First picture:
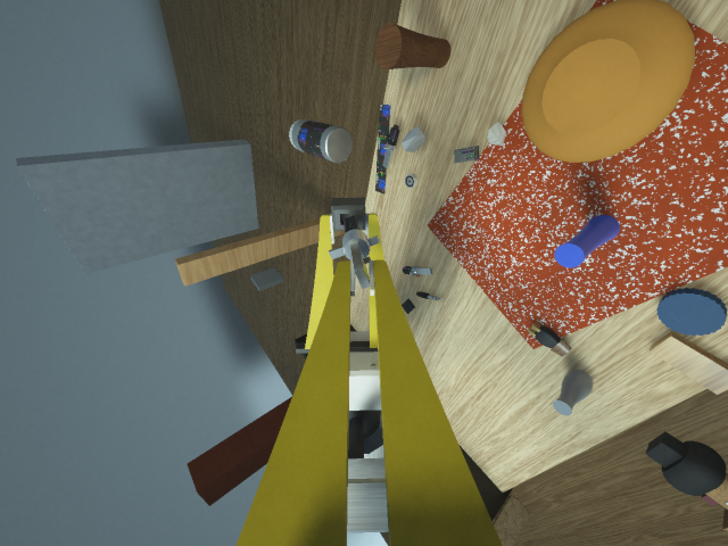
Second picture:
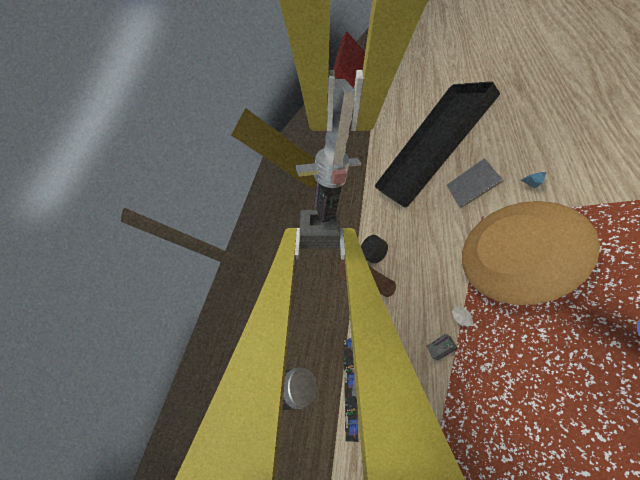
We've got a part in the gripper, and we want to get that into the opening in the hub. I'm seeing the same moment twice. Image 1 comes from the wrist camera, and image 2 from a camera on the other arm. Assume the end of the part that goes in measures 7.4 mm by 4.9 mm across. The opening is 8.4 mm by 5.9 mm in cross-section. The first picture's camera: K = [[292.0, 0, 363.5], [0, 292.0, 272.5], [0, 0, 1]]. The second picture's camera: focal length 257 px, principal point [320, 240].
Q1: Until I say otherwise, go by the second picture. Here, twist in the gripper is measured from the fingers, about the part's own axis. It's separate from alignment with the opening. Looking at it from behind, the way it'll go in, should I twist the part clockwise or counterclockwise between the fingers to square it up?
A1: clockwise
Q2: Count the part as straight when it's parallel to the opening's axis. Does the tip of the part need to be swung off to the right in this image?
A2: Yes.
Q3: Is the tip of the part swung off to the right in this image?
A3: No.
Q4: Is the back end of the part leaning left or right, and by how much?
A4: Right, 5.8°
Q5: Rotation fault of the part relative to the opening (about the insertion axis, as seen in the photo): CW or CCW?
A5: CCW
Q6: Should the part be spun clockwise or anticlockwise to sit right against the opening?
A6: clockwise
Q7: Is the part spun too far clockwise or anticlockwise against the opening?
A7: anticlockwise
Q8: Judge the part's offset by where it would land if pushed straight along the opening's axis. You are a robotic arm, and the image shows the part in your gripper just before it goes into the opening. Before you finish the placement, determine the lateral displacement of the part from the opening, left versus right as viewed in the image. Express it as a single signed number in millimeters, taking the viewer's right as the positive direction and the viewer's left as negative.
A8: +5 mm
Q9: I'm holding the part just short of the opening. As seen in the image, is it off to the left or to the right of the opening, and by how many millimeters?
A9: To the right, 5 mm
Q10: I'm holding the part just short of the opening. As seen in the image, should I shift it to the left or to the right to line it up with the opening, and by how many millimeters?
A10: To the left, 5 mm
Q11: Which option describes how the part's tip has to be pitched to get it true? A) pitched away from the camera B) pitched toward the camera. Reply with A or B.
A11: A
